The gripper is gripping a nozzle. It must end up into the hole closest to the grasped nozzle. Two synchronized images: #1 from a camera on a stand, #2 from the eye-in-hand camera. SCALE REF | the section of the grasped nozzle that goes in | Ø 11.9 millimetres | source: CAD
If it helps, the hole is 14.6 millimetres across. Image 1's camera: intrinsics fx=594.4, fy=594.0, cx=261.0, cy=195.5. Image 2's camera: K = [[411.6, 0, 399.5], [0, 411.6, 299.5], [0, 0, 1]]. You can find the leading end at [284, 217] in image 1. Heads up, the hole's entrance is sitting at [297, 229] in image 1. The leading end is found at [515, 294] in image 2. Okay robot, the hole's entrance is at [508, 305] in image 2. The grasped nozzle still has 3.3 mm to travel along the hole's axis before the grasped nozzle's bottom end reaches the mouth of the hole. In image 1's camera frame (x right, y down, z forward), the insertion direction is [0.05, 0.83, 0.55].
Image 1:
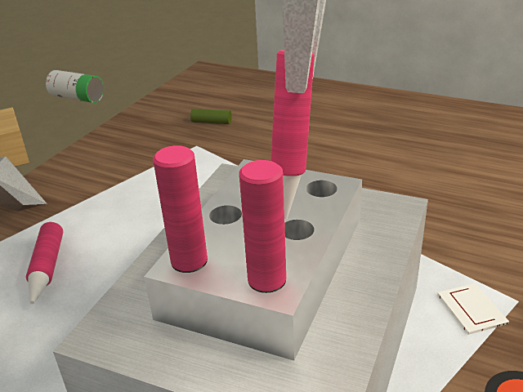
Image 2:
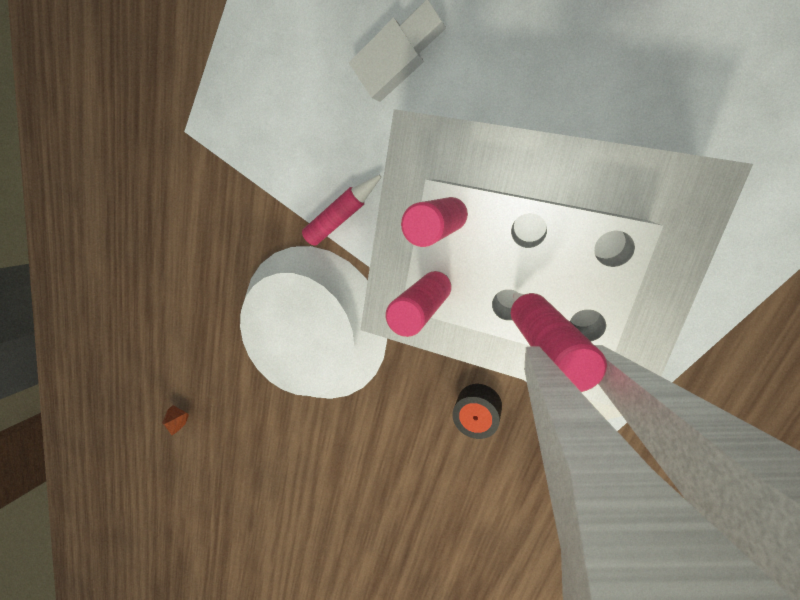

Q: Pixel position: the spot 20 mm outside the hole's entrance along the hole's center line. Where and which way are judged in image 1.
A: [296, 190]
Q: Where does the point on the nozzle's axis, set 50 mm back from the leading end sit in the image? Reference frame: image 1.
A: [292, 100]
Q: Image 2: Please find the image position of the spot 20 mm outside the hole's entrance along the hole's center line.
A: [504, 318]
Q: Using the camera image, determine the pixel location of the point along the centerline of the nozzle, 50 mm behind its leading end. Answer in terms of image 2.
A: [556, 341]
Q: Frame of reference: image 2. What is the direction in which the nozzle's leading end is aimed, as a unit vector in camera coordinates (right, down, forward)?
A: [0.01, -0.31, 0.95]
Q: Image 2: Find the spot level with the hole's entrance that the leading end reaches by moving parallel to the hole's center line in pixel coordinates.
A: [516, 293]
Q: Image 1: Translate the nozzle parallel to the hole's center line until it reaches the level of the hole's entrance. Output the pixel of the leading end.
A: [284, 224]
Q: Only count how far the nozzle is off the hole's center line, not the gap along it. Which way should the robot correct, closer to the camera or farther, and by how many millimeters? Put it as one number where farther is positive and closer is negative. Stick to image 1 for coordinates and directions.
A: -4.0 mm
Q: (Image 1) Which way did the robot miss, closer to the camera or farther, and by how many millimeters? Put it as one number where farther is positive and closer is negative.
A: +4.0 mm
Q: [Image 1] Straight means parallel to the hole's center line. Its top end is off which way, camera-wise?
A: Away from the camera.
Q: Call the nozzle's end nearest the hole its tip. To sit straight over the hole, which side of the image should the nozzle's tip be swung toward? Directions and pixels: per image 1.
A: Right
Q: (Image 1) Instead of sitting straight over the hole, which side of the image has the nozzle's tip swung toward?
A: Left
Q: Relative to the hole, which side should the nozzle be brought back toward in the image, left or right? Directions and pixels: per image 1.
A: Right
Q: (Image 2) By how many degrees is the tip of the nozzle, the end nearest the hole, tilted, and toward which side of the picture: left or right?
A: 17.8° to the left
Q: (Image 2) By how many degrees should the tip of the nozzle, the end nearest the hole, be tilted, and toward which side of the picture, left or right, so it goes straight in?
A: 17.8° to the right
